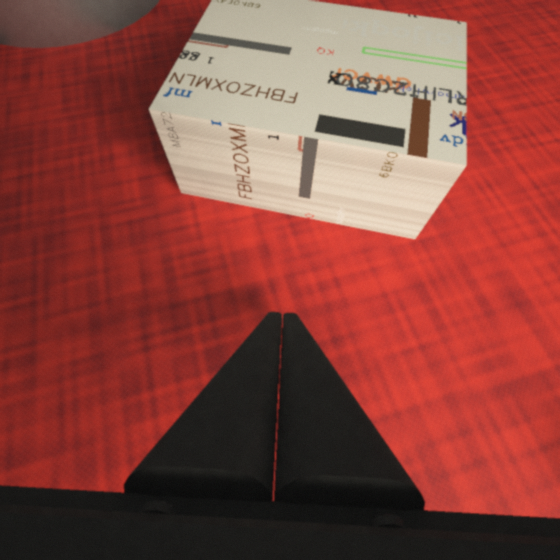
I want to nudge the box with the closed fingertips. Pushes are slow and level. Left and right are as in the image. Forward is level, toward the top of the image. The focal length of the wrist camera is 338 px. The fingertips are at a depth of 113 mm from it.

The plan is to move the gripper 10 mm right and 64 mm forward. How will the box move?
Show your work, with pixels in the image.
The push goes from (282, 320) to (306, 173).
In the image, it goes mostly up.
The center of mass is at (316, 112). Projected to the push's height, it's at (312, 138).
The push's line passes through the center of mass.
Pushing up, through the center of mass, slides it with almost no turn.
Answer: It slides along with almost no turn.
